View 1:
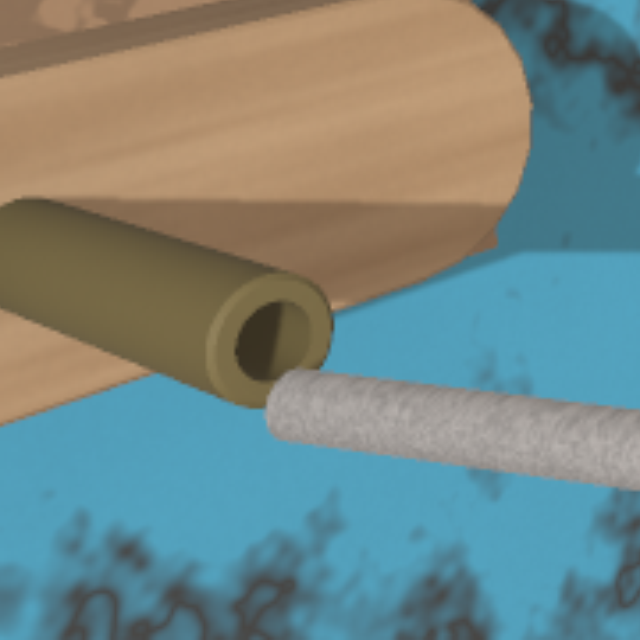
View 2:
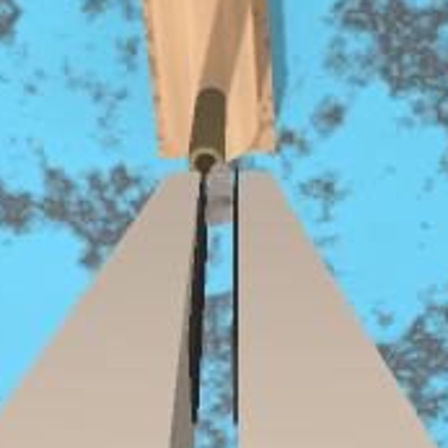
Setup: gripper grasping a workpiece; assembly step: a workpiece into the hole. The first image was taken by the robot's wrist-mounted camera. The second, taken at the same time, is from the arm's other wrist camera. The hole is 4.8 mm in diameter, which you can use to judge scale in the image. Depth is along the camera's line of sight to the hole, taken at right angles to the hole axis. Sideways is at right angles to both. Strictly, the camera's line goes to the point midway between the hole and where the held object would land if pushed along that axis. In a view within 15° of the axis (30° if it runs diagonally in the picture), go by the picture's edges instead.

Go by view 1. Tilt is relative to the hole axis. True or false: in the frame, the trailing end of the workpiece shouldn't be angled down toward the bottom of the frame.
False

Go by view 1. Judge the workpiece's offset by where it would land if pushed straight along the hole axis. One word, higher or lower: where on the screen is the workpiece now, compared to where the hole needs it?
lower

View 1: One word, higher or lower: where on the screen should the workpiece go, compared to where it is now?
higher

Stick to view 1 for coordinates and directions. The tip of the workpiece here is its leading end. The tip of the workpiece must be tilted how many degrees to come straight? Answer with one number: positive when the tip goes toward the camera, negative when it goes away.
-17°
